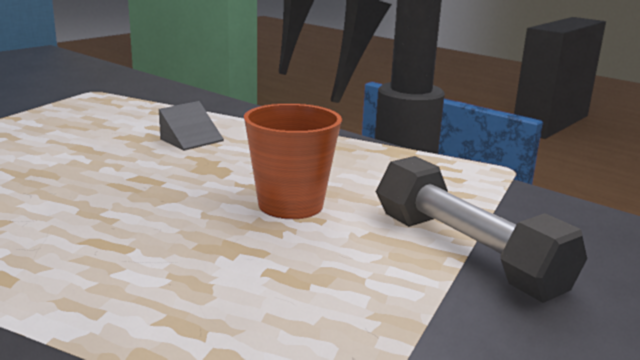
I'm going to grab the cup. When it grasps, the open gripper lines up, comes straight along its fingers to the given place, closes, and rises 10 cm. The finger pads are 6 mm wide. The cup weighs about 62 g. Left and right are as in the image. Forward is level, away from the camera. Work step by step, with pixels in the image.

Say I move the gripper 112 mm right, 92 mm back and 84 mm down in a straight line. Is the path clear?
Path of the gripper's tip: [306, 87] to [450, 232]
Height above the table: 106 mm to 22 mm
After 60 mm, a finger hits the cup at [329, 111].
Answer: No.
